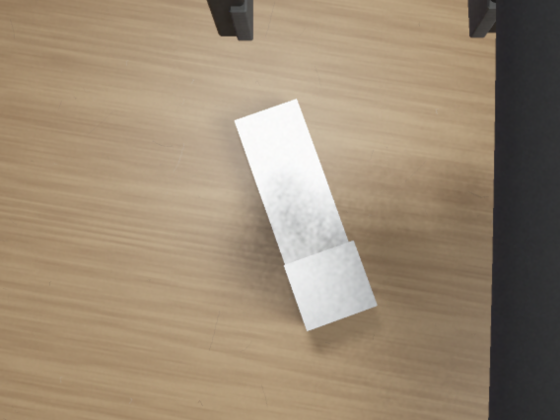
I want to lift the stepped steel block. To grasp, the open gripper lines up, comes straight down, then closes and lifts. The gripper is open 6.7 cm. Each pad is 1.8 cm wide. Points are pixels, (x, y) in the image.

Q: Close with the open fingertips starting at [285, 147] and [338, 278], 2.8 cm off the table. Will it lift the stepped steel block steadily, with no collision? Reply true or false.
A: false
